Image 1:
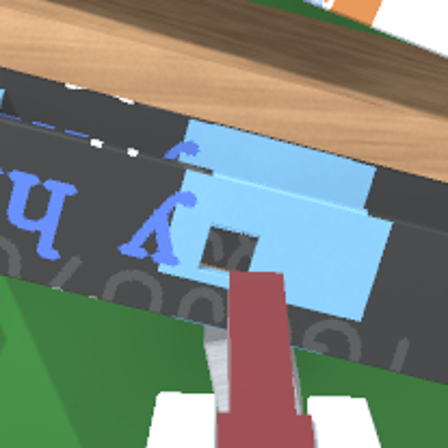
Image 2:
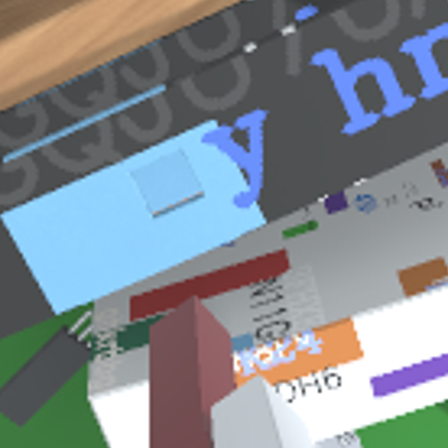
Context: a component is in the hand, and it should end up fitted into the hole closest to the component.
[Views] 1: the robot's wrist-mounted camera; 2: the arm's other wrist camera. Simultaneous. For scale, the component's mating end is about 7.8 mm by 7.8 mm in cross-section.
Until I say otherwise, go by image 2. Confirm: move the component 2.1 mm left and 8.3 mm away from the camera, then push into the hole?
No. That move goes the wrong way. Turn the component 13 degrees clockwise, as seen from its rear end. Move the component 2.1 mm left and 8.3 mm towards the camera. Then guide it straight in.
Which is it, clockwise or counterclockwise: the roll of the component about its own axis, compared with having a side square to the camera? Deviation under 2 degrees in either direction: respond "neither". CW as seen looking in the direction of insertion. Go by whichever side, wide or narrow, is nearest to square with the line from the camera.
counterclockwise
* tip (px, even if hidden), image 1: [255, 294]
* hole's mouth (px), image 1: [229, 252]
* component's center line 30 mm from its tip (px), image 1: [260, 410]
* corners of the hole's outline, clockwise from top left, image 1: [211, 223], [260, 236], [246, 281], [198, 269]
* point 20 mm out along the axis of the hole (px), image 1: [230, 308]
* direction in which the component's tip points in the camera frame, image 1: [-0.01, -0.24, 0.97]
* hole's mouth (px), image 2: [166, 184]
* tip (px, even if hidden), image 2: [189, 329]
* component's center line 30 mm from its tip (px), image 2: [196, 446]
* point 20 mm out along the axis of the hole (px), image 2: [169, 238]
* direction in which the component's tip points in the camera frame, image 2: [-0.02, -0.23, 0.97]
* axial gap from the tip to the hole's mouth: 31.4 mm
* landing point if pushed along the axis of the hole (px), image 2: [183, 233]
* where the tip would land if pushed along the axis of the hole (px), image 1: [250, 209]
